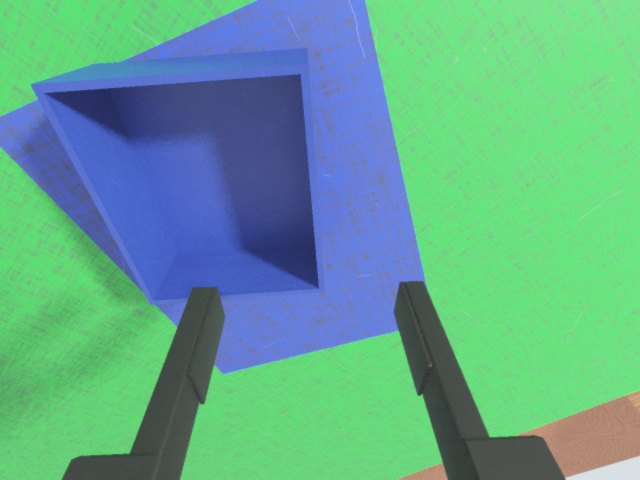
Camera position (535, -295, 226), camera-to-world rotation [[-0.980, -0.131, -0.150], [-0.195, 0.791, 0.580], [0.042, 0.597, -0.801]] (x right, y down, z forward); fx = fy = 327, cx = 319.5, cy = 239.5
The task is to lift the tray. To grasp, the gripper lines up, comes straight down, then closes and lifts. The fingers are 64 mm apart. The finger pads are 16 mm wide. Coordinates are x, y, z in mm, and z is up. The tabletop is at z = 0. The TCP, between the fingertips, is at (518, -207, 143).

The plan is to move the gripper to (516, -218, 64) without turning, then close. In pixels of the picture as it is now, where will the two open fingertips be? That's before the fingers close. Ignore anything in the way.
(254, 179) and (372, 177)

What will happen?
The fingers miss it, and close on air.

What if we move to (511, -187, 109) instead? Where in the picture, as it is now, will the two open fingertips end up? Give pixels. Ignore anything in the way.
(249, 279) and (379, 276)

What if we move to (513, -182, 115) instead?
(243, 297) and (375, 293)

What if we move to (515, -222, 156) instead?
(224, 304) and (431, 297)
